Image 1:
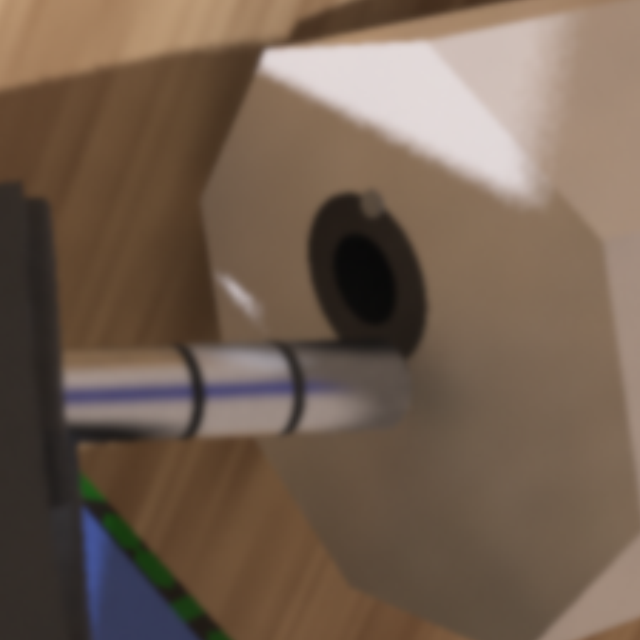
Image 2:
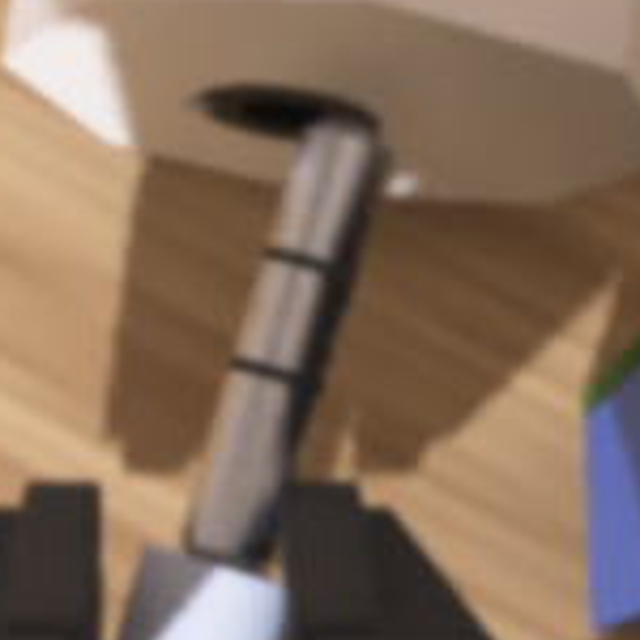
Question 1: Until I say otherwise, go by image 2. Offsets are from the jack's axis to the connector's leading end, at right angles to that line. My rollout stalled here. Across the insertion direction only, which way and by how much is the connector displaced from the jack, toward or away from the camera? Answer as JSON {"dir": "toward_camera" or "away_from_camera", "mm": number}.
{"dir": "toward_camera", "mm": 6}
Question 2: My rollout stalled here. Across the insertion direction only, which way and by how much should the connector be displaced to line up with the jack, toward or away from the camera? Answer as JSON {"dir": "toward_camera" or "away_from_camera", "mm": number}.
{"dir": "away_from_camera", "mm": 6}
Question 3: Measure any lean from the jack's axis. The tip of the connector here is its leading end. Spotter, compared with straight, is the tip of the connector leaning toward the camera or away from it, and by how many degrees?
Toward the camera, 7°
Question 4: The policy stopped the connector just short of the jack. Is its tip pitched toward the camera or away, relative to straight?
Its tip is pitched toward the camera.
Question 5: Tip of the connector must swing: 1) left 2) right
1
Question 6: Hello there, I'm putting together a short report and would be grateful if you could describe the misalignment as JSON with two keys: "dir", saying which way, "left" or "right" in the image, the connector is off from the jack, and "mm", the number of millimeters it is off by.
{"dir": "right", "mm": 5}
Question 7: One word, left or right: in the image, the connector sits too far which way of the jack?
right
